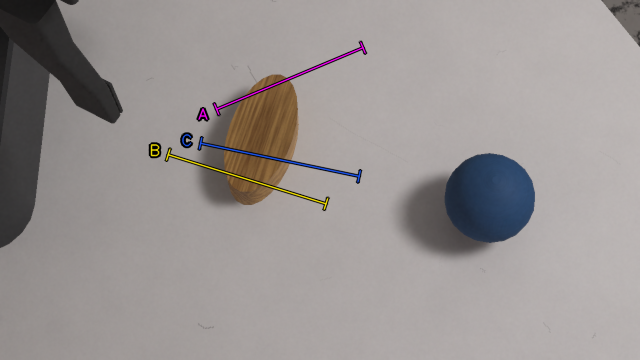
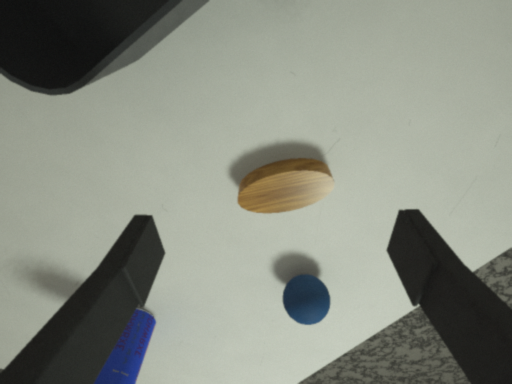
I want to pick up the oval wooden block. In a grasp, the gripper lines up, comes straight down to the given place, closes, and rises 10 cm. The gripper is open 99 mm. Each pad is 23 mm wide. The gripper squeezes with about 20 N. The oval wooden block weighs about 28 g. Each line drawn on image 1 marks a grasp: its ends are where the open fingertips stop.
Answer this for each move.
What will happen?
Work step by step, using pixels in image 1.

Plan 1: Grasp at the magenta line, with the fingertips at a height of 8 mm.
Open fingertips: (216, 109) and (362, 47)
Way in: clear.
The fingers overlap it by 12 mm from their tips.
They only catch its edge, so the first finger pushes it aside.
Answer: A finger catches its edge, and pushes it aside.
